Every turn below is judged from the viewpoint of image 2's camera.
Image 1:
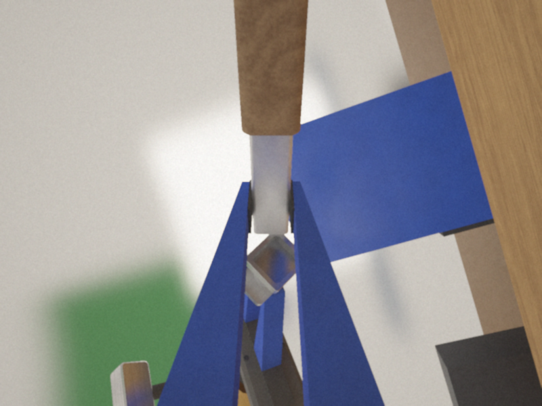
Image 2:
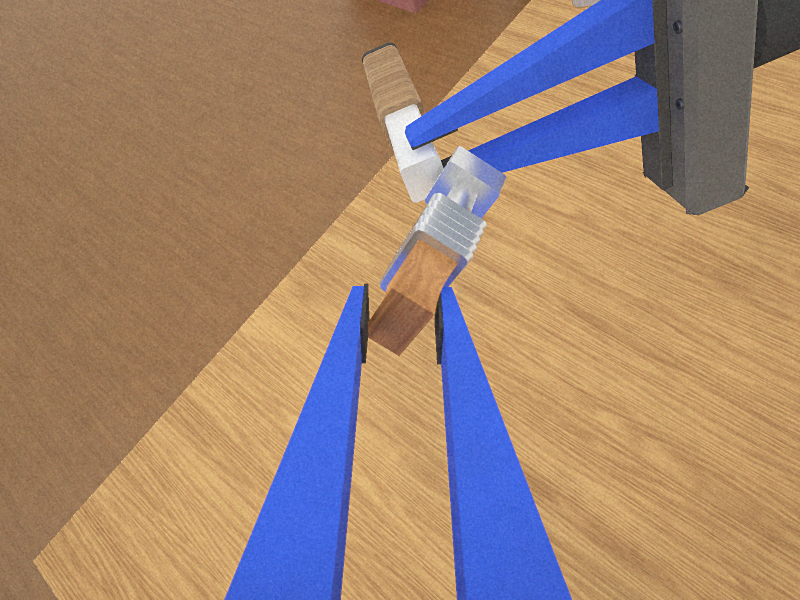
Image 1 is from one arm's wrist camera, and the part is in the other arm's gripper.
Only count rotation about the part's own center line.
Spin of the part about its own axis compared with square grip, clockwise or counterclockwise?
clockwise
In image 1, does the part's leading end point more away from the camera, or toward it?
toward
